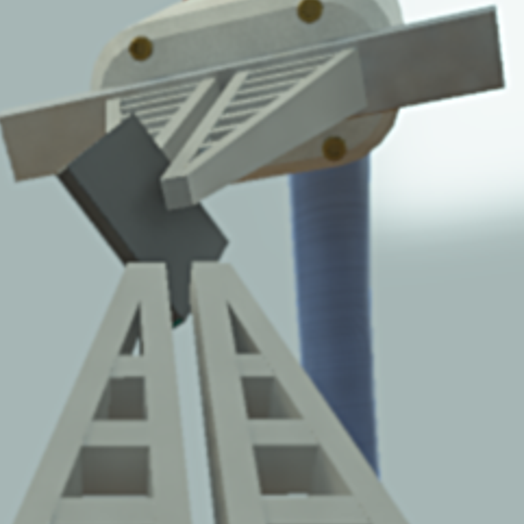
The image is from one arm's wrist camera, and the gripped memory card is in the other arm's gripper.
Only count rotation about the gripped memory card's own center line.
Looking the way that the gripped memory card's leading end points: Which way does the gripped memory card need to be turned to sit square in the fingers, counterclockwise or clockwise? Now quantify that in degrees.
Counterclockwise, 24°
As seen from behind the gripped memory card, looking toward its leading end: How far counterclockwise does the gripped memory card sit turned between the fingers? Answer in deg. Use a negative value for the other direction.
-24
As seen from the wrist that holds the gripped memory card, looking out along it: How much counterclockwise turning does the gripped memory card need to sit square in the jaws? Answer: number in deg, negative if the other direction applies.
24
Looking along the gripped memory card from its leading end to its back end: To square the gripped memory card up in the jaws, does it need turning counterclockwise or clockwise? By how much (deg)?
Clockwise, 24°
